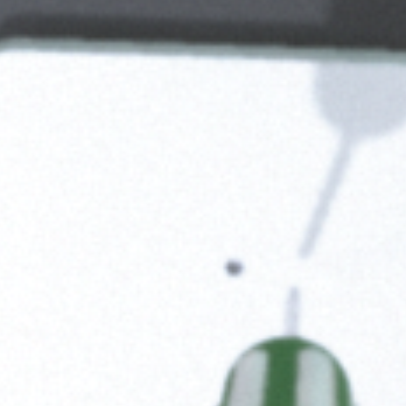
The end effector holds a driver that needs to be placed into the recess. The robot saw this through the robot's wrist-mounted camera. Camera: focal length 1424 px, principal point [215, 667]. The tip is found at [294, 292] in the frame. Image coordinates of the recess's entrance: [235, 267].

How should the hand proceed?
Tilt the driver's tail end 6° right and 7° away from the camera, pivoting on its tip. Shift the driver 9 mm left and 4 mm towards the camera. Then push it straight in.
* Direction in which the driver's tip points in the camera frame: [0.07, -0.49, 0.87]
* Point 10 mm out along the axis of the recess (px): [239, 287]
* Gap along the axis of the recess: 9 mm
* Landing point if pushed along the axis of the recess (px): [287, 274]
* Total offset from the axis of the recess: 10 mm
